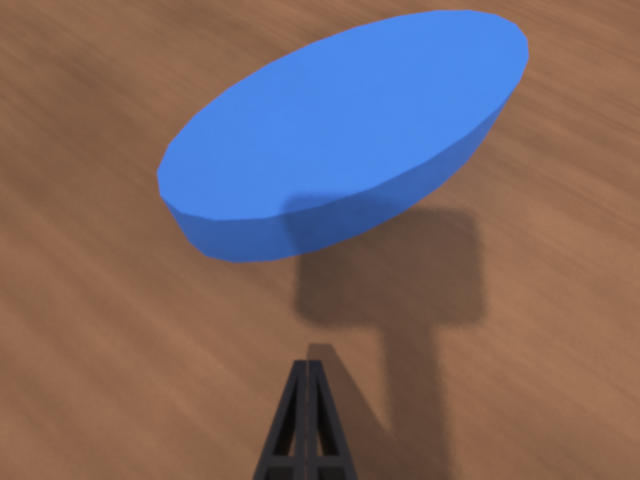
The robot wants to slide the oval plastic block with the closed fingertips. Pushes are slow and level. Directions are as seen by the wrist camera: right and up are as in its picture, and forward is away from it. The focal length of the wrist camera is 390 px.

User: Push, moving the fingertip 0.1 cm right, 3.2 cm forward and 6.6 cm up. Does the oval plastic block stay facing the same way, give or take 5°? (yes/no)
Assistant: no
